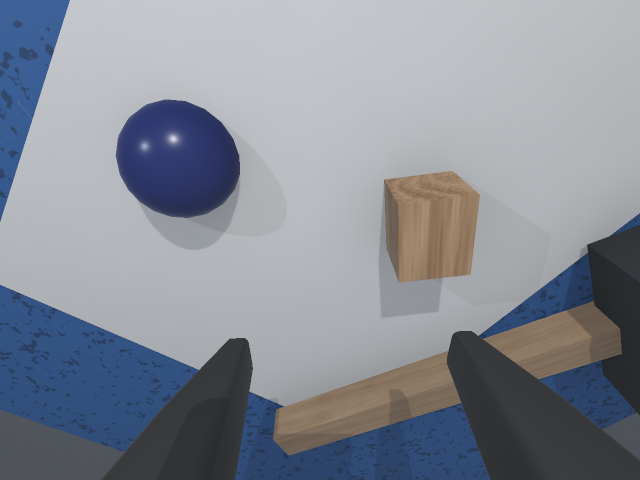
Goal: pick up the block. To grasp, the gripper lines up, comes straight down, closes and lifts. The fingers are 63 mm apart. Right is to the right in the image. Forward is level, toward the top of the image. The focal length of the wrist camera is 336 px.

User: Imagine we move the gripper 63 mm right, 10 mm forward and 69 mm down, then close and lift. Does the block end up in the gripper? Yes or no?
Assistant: No

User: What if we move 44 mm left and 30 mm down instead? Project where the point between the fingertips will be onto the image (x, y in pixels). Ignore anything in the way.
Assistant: (231, 291)

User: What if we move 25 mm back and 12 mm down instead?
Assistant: (344, 371)

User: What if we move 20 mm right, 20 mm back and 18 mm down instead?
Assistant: (395, 348)

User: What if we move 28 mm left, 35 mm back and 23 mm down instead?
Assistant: (276, 368)

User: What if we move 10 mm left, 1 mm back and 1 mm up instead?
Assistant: (318, 354)

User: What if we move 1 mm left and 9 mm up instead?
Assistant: (348, 374)
